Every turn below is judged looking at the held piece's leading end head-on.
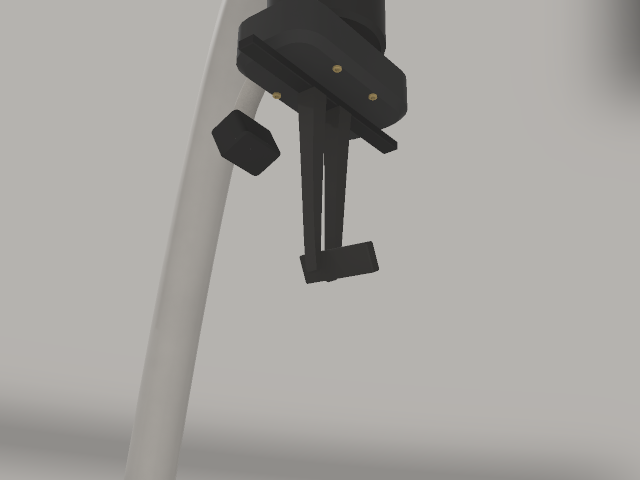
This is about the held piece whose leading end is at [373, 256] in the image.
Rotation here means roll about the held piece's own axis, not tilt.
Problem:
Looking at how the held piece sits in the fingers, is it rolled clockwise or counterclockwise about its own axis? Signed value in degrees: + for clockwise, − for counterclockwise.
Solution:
-31.2
